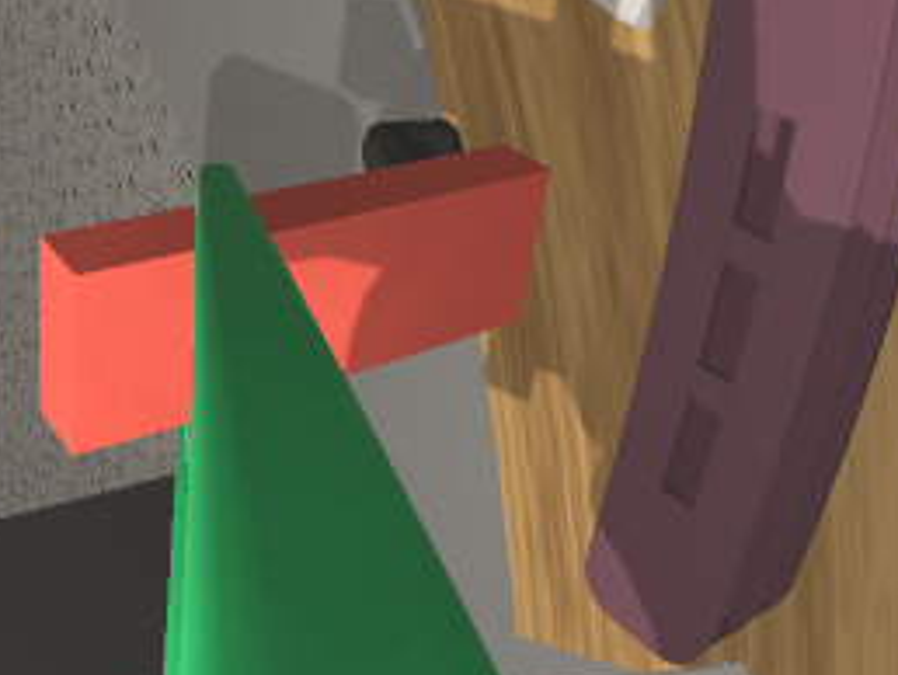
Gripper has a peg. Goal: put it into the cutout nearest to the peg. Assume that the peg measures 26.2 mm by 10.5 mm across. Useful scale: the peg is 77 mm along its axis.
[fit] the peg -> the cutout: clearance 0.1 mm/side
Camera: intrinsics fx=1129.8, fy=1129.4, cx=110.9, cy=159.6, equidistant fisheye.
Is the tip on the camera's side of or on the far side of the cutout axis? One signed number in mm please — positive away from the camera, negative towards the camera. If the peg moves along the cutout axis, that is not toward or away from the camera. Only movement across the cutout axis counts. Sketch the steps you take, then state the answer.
Tip at (512, 232), cutout at (763, 174)
Gap along the axis ≈ 81.5 mm
Pushed straight in, it lands at (788, 162)
Its miss has a component of 26.6 px towards the camera
Scale that way ≈ 3.85 px/mm
Offset = 26.6 / 3.85 = 6.9 mm
Final answer: -6.9
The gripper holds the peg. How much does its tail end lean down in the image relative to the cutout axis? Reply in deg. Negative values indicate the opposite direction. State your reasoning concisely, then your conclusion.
Tip at (512, 232)
50 mm back along its center line: (243, 303)
If it were straight, that would be at (238, 296)
The difference has a component of 8.0 px down in the image
At about 7.51 px/mm, that's 8.0 / 7.51 = 1.1 mm
Its tail end leans asin(1.1 / 50) = 1° that way, so its tip points up in the image
Final answer: 1
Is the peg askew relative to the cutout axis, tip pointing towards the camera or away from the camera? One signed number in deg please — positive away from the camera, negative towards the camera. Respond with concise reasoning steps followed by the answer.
If it were straight, the peg would be seen about 48° from end-on
It's seen about 47° from end-on
Its tail end leans 48 - 47 = 1° towards the camera, so its tip points away from the camera
Final answer: 1
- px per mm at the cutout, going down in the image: 4.8
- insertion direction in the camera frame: [0.91, -0.13, 0.39]
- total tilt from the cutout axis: 2°
